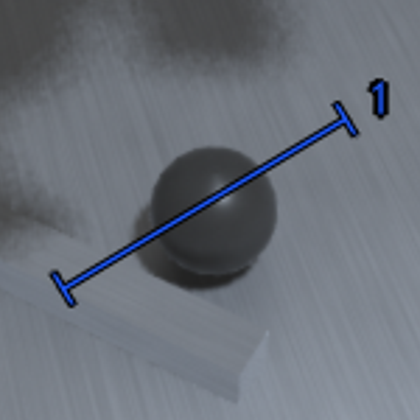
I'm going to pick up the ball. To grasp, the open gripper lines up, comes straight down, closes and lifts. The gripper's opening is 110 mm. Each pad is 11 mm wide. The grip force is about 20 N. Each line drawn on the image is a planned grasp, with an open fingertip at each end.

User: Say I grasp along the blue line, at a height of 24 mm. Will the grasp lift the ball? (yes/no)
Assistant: yes
